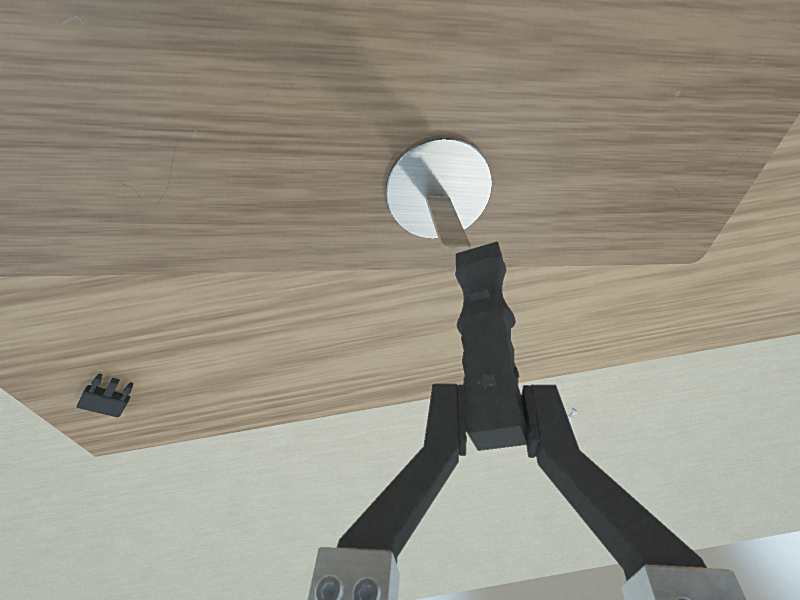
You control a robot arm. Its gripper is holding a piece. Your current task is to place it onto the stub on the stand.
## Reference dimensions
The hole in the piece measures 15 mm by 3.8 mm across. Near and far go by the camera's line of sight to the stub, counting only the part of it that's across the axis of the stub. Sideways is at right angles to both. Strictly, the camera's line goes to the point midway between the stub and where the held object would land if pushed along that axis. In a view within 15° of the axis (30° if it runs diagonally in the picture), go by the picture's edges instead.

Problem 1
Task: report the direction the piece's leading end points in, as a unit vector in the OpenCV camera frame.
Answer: [0.07, -0.68, 0.73]

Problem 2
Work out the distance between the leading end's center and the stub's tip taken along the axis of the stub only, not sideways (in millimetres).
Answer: 10.1 mm

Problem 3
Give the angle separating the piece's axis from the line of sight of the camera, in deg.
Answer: 36.1°

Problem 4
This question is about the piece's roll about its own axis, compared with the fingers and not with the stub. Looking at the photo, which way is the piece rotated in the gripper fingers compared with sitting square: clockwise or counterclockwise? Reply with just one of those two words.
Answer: counterclockwise

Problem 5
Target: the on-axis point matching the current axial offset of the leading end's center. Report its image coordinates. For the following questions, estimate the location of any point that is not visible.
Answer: (461, 259)

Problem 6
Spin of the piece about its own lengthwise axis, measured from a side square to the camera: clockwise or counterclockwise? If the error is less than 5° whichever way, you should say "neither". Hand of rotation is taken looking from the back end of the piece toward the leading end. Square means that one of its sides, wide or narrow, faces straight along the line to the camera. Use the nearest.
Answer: Counterclockwise

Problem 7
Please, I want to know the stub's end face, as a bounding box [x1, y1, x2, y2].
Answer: [442, 244, 470, 250]

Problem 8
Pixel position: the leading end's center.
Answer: (478, 254)

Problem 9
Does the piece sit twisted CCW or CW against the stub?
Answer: It sits twisted 30.2° CCW.

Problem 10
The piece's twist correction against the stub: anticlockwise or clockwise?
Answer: The twist correction is clockwise.

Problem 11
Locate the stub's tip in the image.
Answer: (456, 247)

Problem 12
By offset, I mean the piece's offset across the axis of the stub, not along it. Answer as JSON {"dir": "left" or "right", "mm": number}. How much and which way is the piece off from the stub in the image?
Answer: {"dir": "right", "mm": 8.2}

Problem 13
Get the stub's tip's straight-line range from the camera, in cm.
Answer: 19.0 cm

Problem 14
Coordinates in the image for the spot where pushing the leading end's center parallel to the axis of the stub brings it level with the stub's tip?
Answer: (473, 242)

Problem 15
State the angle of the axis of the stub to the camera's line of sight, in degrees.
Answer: 36.2°

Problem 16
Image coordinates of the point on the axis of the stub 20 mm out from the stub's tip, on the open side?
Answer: (466, 272)

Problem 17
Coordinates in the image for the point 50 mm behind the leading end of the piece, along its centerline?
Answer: (487, 335)

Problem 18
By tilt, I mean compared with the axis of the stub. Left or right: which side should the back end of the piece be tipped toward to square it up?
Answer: Right

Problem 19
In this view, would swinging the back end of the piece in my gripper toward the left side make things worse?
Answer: Yes
